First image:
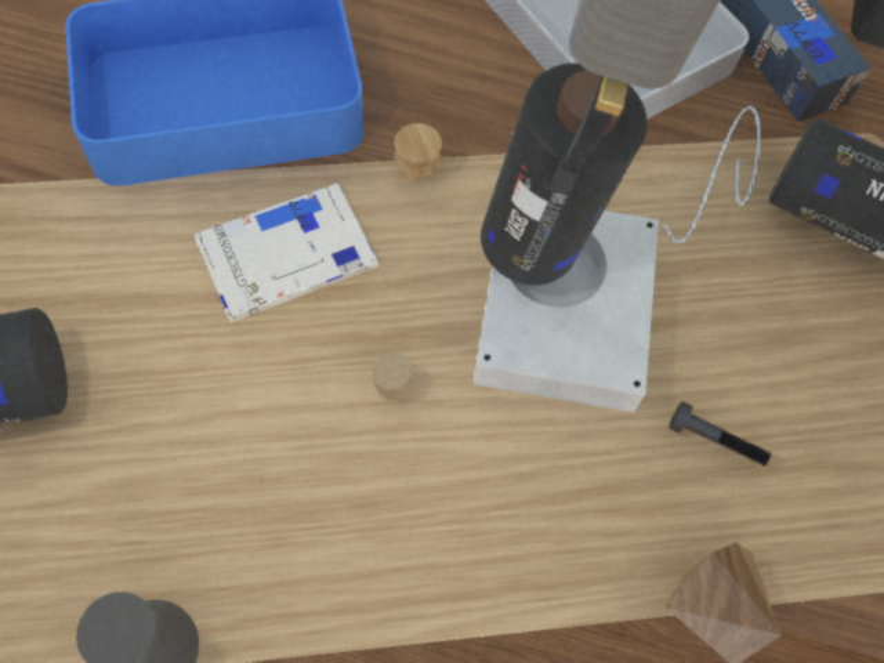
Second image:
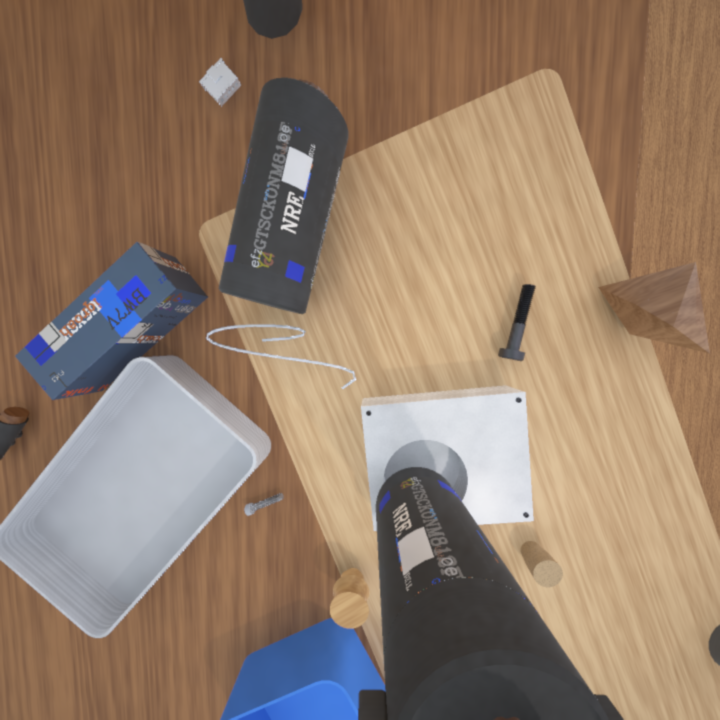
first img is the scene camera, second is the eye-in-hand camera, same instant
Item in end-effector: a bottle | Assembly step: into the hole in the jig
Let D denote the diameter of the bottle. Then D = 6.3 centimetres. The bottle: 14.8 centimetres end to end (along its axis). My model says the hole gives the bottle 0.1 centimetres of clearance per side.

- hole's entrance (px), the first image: [555, 261]
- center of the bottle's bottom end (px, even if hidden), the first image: [529, 241]
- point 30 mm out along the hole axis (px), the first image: [563, 236]
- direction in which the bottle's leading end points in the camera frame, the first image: [-0.13, 0.38, 0.91]
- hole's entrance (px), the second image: [425, 480]
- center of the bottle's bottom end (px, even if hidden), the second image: [416, 506]
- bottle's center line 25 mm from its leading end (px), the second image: [422, 526]
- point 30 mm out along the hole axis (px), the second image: [433, 503]
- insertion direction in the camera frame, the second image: [0.05, -0.07, 1.00]
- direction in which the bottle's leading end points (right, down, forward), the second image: [0.02, 0.01, 1.00]
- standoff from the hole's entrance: 0.0031 m
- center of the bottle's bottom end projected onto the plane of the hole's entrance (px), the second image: [415, 504]
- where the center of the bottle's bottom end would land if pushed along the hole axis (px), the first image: [528, 244]
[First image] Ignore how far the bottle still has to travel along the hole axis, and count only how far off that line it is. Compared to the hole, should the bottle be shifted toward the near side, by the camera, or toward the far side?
Toward the near side, 6.8 mm.
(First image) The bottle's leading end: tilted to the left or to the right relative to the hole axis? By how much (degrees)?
4.9° left
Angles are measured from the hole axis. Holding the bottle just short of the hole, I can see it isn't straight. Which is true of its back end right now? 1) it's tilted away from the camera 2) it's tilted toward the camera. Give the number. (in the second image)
2
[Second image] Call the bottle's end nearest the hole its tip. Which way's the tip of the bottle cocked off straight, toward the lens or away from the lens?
Away
